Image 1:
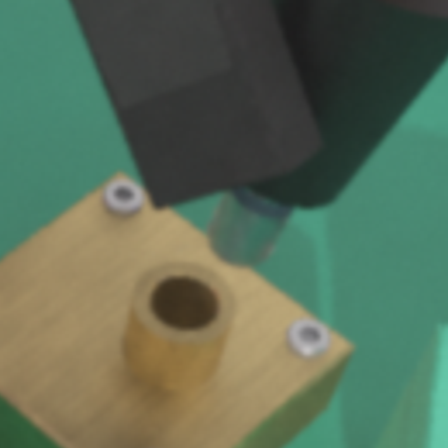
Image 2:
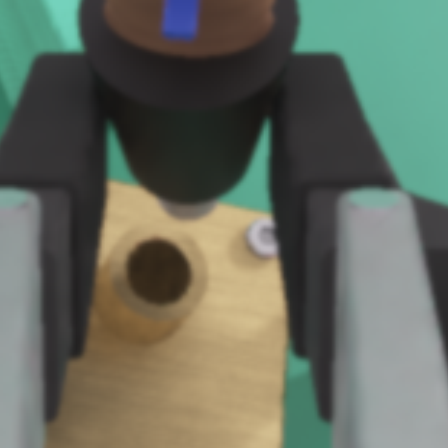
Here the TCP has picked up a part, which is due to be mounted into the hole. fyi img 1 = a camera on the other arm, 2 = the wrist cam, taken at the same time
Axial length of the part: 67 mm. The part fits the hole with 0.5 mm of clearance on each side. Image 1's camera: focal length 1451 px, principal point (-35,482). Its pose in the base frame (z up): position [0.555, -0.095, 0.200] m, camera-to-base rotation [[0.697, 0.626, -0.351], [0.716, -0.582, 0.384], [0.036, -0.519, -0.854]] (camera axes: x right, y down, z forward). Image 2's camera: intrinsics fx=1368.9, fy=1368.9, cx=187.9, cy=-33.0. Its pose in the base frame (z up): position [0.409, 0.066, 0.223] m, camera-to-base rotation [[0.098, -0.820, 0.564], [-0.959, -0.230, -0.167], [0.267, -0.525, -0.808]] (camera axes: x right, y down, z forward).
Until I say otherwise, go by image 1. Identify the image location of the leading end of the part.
(233,249)
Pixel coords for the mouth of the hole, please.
(184,301)
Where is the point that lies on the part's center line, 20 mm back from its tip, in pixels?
(296,130)
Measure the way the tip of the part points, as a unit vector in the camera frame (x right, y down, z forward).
[-0.26, 0.63, 0.73]
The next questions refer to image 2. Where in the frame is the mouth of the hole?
(159,270)
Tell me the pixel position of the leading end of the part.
(188,197)
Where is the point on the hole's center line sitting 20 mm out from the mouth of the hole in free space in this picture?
(195,220)
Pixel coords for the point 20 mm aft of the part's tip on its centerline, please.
(188,125)
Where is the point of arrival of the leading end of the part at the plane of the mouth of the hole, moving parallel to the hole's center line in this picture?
(160,237)
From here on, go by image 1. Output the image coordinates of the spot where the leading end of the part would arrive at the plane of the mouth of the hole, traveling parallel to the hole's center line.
(212,320)
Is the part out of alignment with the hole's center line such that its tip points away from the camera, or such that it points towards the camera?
Towards
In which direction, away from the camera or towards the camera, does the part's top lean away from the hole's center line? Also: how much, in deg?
13 degrees away
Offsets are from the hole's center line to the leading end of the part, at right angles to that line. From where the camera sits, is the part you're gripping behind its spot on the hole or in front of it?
In front
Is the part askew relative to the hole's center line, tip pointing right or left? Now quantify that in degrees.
10 degrees left
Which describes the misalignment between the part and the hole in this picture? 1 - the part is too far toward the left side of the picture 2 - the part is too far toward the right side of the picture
2
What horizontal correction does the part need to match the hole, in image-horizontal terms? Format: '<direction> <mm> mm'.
left 4.7 mm
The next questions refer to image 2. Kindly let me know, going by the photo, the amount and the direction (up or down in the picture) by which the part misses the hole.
Up, 5.2 mm
